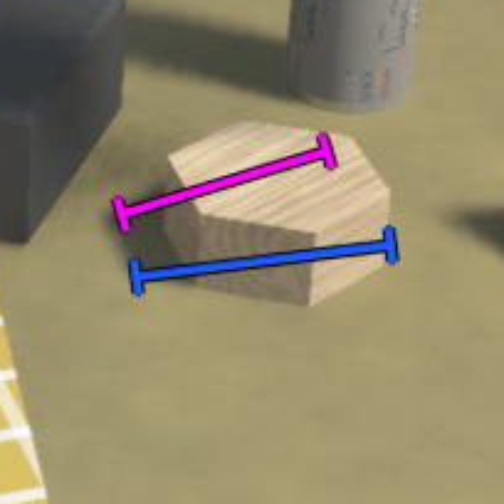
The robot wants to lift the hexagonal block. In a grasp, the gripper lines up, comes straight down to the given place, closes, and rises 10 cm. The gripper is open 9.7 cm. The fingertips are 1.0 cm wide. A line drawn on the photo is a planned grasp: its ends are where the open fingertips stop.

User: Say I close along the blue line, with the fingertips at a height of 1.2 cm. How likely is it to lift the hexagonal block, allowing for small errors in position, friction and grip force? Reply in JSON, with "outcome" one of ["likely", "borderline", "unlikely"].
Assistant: {"outcome": "unlikely"}
